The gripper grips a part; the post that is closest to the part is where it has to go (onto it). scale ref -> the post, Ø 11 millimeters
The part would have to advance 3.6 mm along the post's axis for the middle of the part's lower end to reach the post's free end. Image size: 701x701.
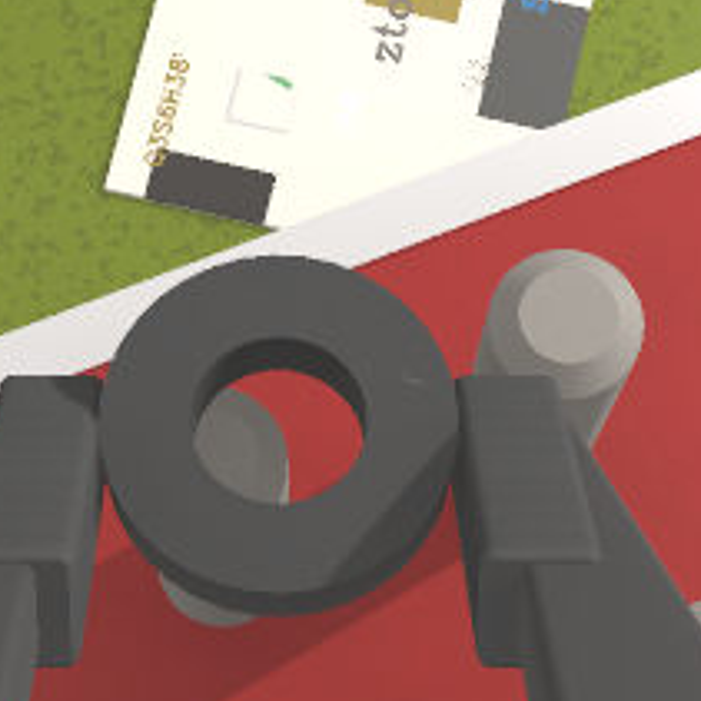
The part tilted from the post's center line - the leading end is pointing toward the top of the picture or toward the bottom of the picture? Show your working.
Leading end at (278, 449)
10 mm back along its center line: (278, 396)
If it were straight, that would be at (277, 412)
The difference has a component of 16.7 px toward the top of the picture
At about 15.35 px/mm, that's 16.7 / 15.35 = 1.1 mm
Its tail end leans asin(1.1 / 10) = 6° that way, so its leading end points toward the bottom of the picture
Final answer: Down
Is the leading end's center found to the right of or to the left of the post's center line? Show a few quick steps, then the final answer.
Leading end at (278, 449), post at (207, 455)
Gap along the axis ≈ 3.6 mm
Pushed straight on, it lands at (278, 462)
Its miss has a component of 70.9 px right
Scale that way ≈ 14.62 px/mm
Offset = 70.9 / 14.62 = 4.8 mm
Final answer: Right
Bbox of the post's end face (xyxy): [157, 406, 258, 505]
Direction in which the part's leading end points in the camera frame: [0.00, 0.38, 0.93]
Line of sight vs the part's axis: 20°
